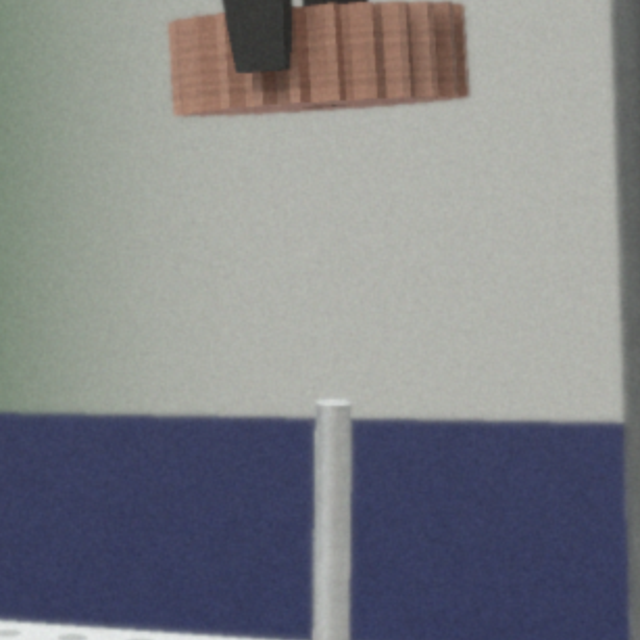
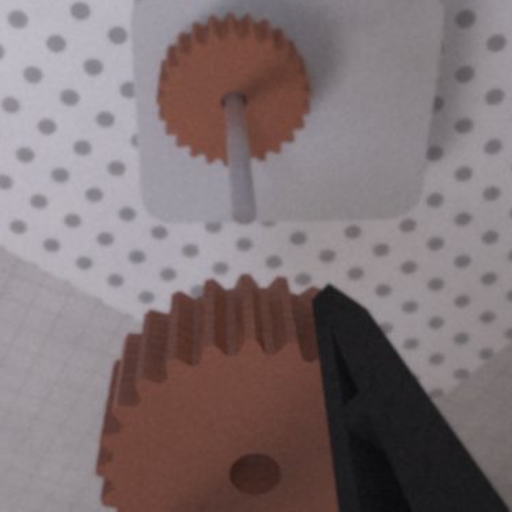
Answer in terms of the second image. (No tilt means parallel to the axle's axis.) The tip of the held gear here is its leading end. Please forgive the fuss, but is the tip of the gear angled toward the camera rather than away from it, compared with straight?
No
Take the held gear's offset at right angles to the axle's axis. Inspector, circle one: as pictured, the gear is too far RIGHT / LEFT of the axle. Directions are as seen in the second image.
Left
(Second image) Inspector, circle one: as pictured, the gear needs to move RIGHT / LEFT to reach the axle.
Right
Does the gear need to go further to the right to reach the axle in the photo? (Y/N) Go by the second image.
Y
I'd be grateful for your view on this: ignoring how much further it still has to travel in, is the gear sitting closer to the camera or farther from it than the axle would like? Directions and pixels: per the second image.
closer
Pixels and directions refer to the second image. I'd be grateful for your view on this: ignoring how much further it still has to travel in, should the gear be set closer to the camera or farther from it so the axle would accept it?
farther
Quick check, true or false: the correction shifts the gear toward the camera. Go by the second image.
False
